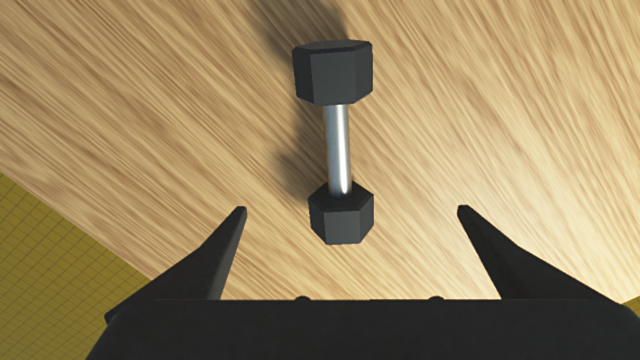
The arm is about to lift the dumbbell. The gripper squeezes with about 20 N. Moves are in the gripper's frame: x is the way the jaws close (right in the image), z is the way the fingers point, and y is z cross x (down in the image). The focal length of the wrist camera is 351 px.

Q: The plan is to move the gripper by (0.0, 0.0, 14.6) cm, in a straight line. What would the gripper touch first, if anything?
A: Nothing
